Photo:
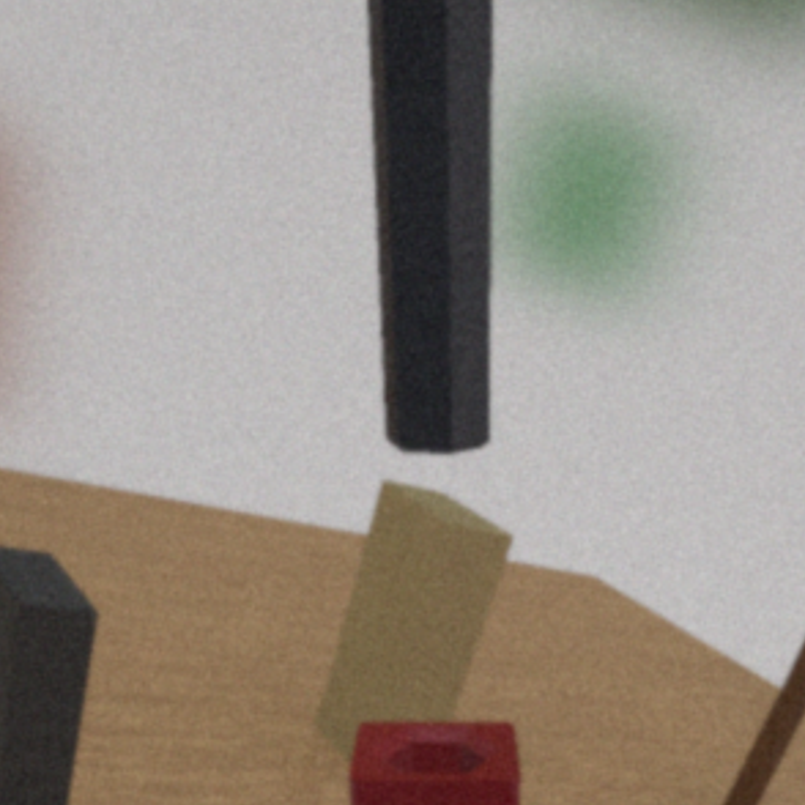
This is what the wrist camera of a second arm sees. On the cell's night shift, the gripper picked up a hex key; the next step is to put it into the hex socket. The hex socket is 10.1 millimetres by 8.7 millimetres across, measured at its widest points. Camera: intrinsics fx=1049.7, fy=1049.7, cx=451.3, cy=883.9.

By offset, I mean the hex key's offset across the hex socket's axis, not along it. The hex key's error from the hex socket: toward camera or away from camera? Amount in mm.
Away from camera, 9 mm.
